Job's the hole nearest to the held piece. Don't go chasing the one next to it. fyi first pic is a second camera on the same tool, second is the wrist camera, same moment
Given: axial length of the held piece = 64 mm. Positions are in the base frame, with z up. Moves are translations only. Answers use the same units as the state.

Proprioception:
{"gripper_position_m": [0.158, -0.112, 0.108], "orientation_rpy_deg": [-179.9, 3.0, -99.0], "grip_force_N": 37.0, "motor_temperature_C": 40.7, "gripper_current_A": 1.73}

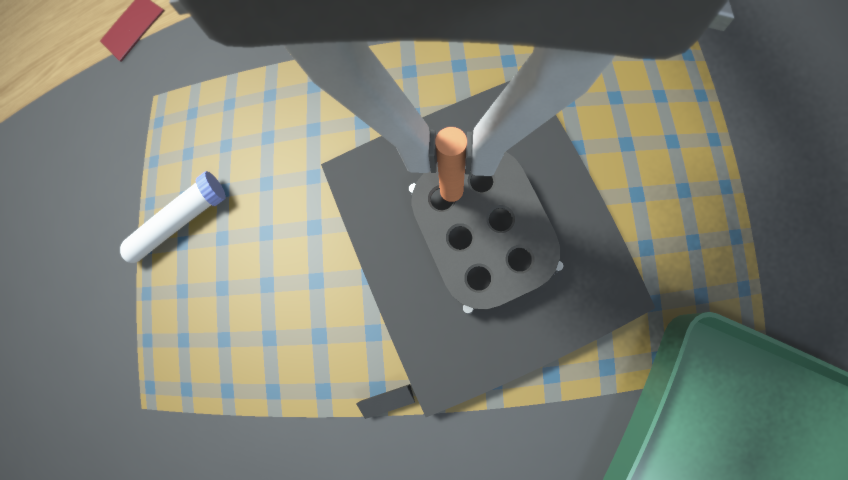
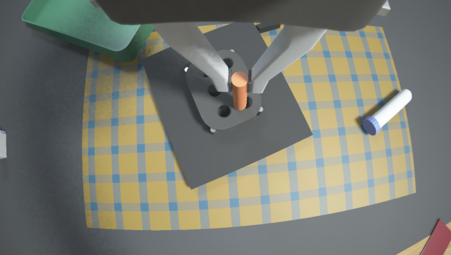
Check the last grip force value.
37.0 N

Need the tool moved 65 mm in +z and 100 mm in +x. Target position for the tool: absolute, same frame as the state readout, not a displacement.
[0.258, -0.112, 0.173]
